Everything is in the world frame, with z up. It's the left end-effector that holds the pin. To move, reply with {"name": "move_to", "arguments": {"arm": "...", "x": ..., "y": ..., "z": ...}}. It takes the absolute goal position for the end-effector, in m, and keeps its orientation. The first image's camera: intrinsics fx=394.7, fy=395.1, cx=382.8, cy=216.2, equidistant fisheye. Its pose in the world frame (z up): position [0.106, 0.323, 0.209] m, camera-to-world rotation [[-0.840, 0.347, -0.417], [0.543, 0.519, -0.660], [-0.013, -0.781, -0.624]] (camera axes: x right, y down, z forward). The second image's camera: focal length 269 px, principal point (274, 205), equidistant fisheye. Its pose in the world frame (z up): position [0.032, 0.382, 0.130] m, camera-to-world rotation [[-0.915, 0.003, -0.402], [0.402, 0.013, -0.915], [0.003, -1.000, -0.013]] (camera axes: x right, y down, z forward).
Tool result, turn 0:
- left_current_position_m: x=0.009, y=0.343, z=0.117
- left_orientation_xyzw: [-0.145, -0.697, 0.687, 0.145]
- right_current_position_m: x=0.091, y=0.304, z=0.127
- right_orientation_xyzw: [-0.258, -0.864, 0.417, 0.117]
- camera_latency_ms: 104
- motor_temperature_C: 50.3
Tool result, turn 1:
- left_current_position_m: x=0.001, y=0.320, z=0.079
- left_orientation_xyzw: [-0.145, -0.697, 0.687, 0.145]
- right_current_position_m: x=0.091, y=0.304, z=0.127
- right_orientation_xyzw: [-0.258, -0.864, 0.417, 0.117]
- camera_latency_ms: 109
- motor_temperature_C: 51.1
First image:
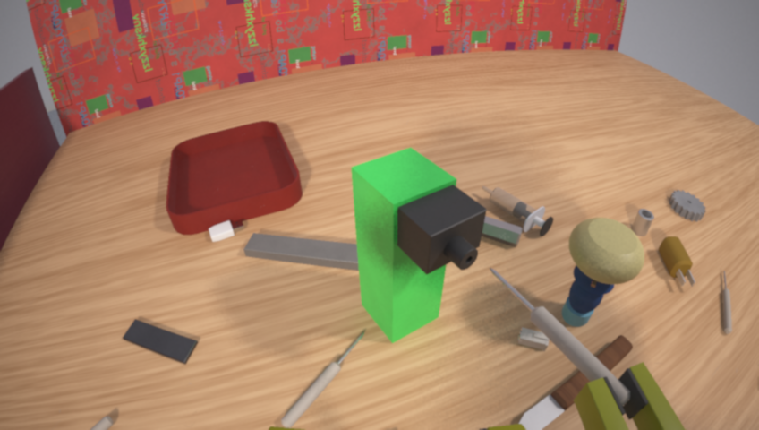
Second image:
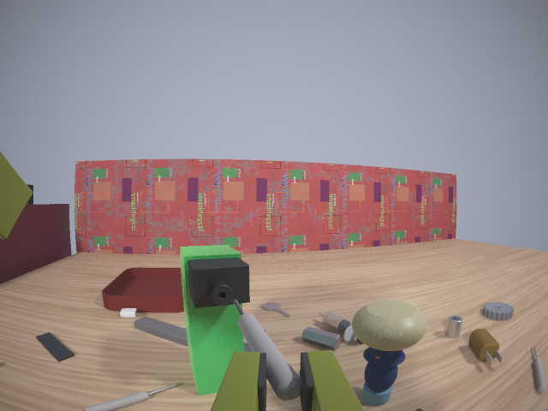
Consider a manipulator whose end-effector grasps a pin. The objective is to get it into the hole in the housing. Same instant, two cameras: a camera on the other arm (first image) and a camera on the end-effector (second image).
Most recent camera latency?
109 ms

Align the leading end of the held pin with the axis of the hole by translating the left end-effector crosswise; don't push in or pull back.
{"name": "move_to", "arguments": {"arm": "left", "x": 0.005, "y": 0.320, "z": 0.078}}
